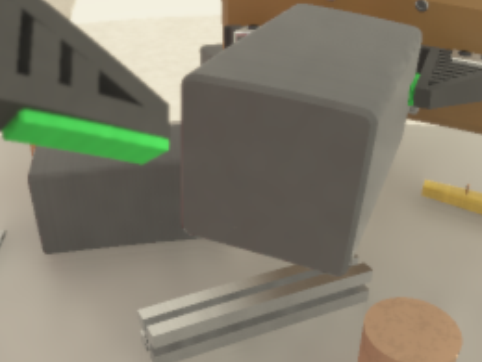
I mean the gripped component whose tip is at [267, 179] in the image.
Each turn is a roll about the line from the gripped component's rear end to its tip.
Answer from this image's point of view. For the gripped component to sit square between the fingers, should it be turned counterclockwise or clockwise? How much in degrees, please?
5.6° counterclockwise
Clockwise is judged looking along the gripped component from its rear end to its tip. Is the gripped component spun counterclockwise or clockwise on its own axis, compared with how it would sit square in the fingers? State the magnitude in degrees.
5.6° counterclockwise
